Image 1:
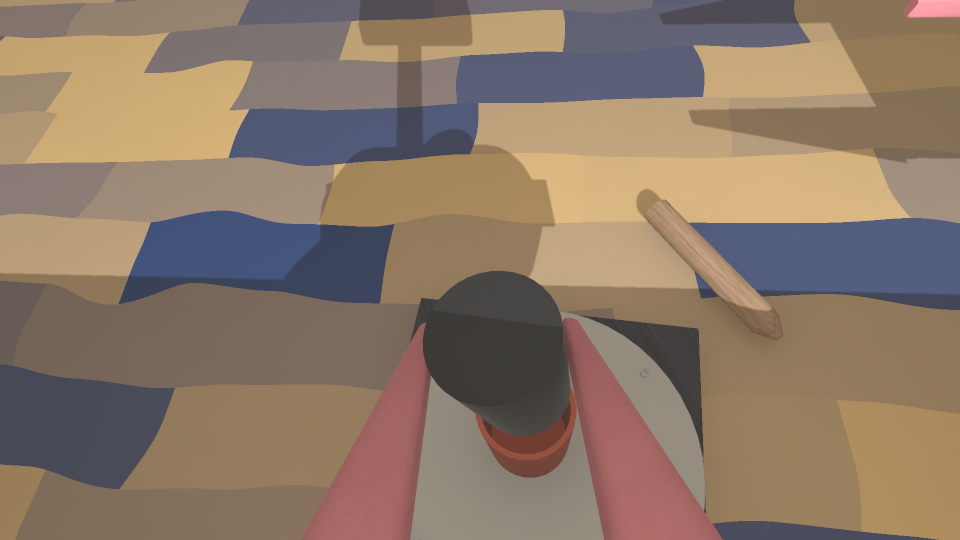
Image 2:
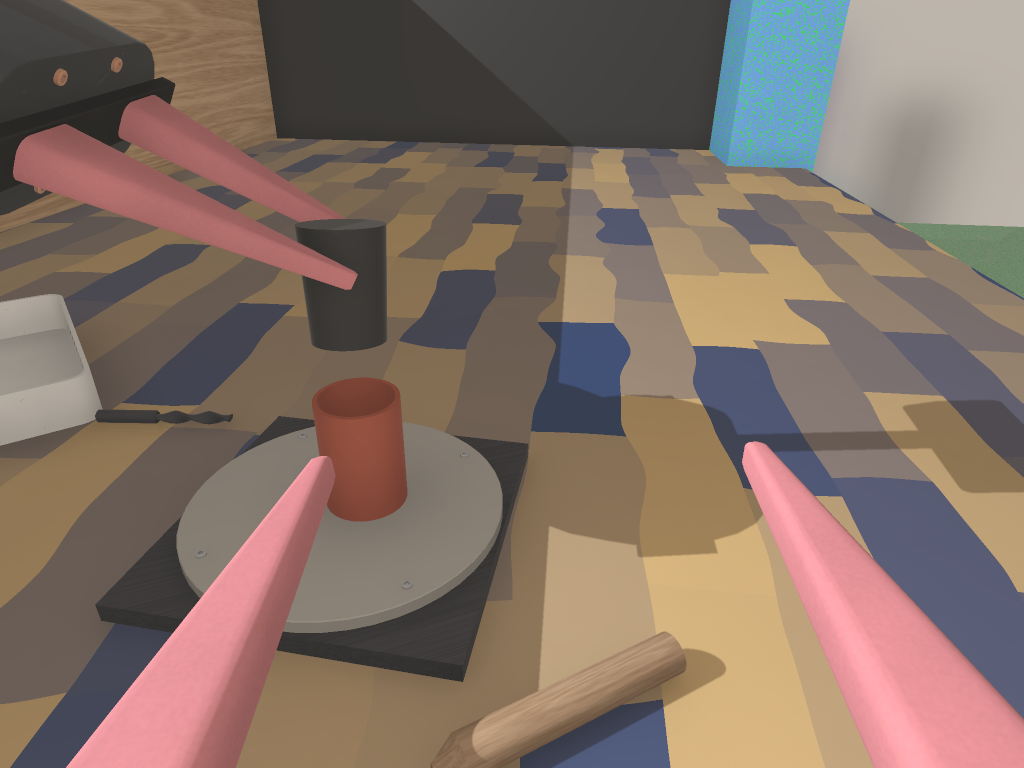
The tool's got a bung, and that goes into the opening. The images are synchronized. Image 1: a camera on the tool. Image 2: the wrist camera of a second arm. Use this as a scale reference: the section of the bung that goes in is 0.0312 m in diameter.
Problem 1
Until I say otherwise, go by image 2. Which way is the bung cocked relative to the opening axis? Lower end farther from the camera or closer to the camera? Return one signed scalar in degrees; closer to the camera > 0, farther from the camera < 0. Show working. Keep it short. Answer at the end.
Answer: If it were straight, the bung would be seen about 66° from end-on
It's seen about 74° from end-on
Its tail end leans 74 - 66 = 8° farther from the camera, so its lower end points closer to the camera
Final answer: 8
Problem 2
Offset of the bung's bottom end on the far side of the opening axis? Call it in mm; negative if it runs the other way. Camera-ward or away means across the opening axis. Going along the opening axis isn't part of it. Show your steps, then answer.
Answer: Image 2: lower end at x=349, y=340, opening at x=356, y=397
Image 1: lower end at x=522, y=386, opening at x=525, y=406
Let g be the gap along the axis, d the offset away from image 2's camera, and s the offset to the right in image 2
s ≈ -0.2 mm
In image 2 it looks 22.7 mm out along the axis: 0.88 g + 0.47 d = 22.7
In image 1 it looks 0.0 mm across the axis (right is positive): -0.98 d - 0.19 s = 0.0
Solving: g = 25.8 mm, d = 0.0 mm
Final answer: 0.0
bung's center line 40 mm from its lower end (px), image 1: x=495, y=341
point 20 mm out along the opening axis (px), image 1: x=523, y=391
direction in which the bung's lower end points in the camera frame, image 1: [0.24, 0.47, 0.85]
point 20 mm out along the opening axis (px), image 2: x=351, y=353
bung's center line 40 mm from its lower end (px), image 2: x=342, y=237
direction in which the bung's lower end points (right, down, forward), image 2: [-0.01, 0.94, 0.35]
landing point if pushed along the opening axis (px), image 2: x=356, y=397
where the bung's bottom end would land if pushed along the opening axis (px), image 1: x=525, y=407
